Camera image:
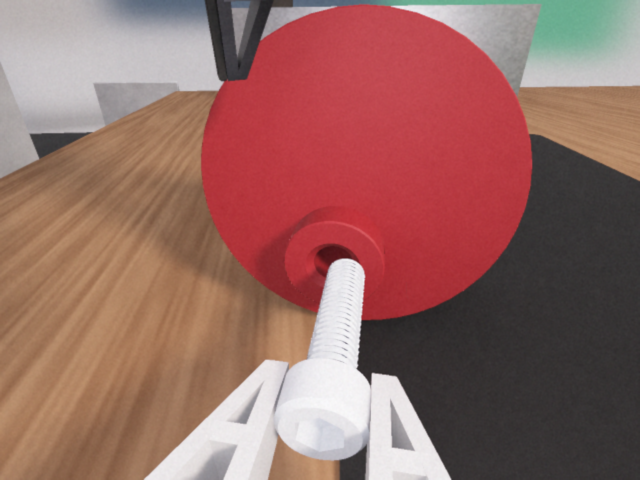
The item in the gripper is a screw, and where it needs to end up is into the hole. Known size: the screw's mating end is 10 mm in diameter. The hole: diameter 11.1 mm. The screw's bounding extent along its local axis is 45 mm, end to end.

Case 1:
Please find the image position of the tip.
(346, 273)
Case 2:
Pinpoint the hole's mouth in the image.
(332, 267)
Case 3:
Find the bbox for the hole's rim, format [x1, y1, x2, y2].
[312, 249, 353, 284]
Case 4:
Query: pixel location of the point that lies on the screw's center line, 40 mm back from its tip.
(323, 408)
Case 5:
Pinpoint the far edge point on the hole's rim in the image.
(329, 283)
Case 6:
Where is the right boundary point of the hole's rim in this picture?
(352, 272)
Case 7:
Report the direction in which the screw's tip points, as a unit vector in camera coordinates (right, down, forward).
[0.16, -0.49, 0.86]
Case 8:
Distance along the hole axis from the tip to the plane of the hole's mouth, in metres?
0.0011 m
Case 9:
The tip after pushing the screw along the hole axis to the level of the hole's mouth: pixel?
(346, 271)
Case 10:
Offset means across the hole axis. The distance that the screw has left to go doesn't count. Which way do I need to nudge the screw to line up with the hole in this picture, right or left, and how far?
Left, 3.9 mm
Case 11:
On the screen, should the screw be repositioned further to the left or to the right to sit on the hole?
It should be repositioned further to the left.
